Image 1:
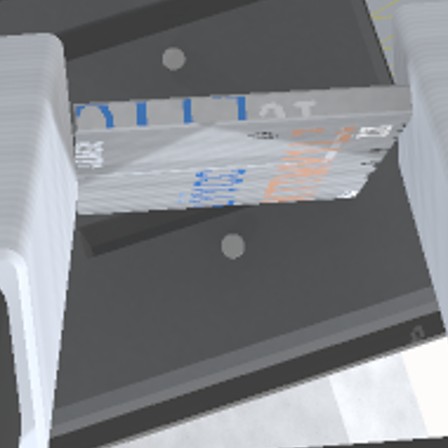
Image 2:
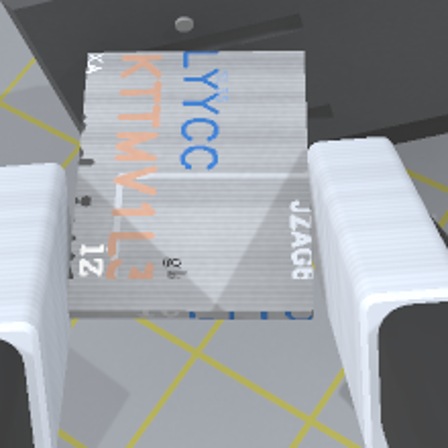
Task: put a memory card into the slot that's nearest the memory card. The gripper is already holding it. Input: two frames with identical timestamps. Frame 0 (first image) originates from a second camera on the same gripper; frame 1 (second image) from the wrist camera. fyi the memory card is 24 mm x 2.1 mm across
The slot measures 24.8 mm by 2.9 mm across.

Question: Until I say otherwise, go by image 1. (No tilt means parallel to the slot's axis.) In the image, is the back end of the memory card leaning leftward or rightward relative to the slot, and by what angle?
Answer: Rightward, 5°

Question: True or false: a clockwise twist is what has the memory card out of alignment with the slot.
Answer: True

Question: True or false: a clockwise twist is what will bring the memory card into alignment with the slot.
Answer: False

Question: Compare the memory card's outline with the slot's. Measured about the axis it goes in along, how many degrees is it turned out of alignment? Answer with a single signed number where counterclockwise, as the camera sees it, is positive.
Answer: -13 degrees

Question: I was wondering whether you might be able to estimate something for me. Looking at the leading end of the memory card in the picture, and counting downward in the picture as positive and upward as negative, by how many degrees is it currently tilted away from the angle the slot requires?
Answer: +2°
